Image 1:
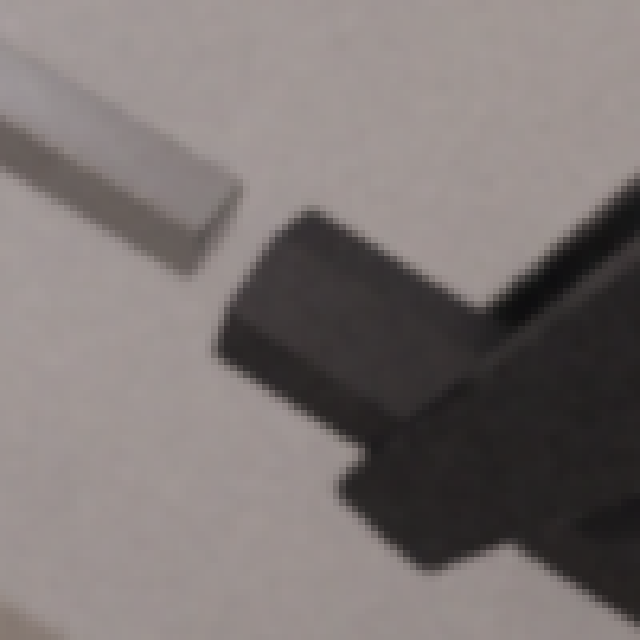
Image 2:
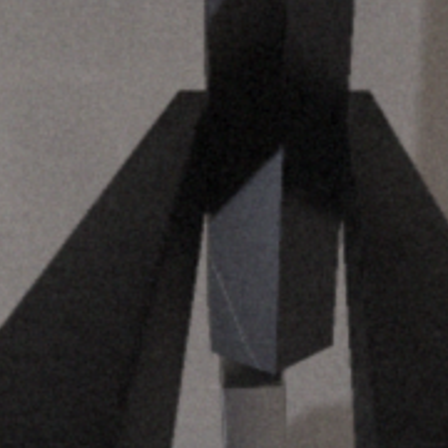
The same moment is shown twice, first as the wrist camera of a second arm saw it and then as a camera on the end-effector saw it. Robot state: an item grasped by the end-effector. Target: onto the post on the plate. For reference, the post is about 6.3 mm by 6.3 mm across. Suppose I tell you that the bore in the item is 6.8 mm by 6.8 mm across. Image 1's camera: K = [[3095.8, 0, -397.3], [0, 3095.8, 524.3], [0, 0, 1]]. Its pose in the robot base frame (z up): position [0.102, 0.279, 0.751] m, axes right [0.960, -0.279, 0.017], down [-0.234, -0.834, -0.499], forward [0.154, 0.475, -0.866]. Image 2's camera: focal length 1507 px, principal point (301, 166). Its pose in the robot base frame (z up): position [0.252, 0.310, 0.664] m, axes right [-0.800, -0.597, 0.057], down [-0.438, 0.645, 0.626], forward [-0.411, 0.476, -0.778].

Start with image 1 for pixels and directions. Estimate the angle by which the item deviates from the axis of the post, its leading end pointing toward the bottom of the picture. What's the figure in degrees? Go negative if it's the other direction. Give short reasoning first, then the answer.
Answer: Leading end at (259, 279)
30 mm back along its center line: (611, 499)
If it were straight, that would be at (617, 490)
The difference has a component of 10.6 px toward the bottom of the picture
At about 14.14 px/mm, that's 10.6 / 14.14 = 0.7 mm
Its tail end leans asin(0.7 / 30) = 1° that way, so its leading end points toward the top of the picture
Answer: -1

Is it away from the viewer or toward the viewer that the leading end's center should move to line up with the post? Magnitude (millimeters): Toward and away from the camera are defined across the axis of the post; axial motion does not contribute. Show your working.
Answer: Image 1: leading end at (259, 279), post at (218, 232)
Image 2: leading end at (268, 326), post at (251, 361)
Let g be the gap along the axis, d the offset away from image 1's camera, and s the offset downward in image 1
s ≈ 1.5 mm
In image 1 it looks 4.4 mm out along the axis: 0.98 g + 0.18 d = 4.4
In image 2 it looks 1.7 mm across the axis (right is positive): -0.59 d + 0.8 s = 1.7
Solving: g = 4.6 mm, d = -0.8 mm
Answer: away, 0.8 mm

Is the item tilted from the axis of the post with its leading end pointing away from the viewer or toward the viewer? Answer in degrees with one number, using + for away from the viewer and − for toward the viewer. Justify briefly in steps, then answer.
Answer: If it were straight, the item would be seen about 81° from end-on
It's seen about 80° from end-on
Its tail end leans 81 - 80 = 1° toward the viewer, so its leading end points away from the viewer
Answer: 1

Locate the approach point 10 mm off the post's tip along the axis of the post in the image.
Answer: (333, 300)

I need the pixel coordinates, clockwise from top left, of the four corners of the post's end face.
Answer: (249, 180), (232, 230), (189, 284), (204, 235)

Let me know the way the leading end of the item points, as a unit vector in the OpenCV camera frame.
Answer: [-0.78, -0.55, 0.30]

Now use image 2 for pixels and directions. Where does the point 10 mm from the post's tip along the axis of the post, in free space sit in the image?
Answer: (249, 286)

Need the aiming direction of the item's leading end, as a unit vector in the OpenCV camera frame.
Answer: [-0.03, 0.78, 0.63]

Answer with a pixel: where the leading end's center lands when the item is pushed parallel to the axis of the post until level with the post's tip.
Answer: (269, 359)

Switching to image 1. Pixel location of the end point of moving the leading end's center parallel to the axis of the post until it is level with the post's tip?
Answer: (206, 248)

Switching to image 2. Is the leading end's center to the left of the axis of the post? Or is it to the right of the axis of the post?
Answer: right

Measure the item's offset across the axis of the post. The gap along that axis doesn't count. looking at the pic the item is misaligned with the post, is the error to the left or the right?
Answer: to the right
